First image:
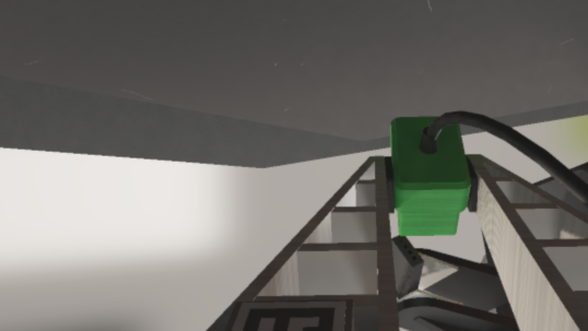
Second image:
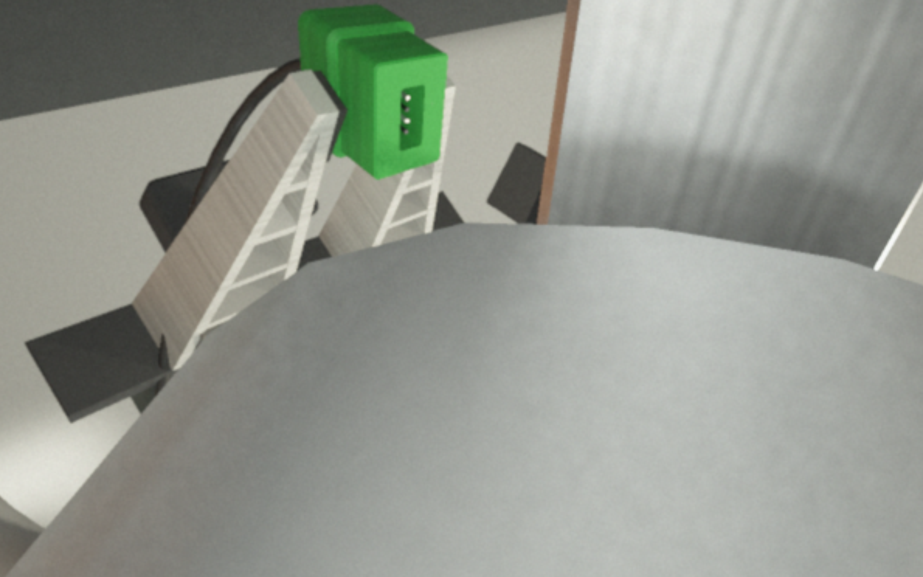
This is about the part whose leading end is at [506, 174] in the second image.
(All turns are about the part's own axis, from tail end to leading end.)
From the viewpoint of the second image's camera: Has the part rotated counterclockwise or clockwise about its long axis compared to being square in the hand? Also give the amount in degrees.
Clockwise, 30 degrees

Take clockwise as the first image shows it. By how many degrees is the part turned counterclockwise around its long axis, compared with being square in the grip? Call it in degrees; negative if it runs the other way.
30

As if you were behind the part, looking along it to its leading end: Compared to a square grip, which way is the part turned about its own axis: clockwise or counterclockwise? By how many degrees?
Clockwise, 30 degrees

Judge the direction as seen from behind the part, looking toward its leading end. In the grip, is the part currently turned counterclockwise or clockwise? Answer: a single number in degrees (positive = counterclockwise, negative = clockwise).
-30
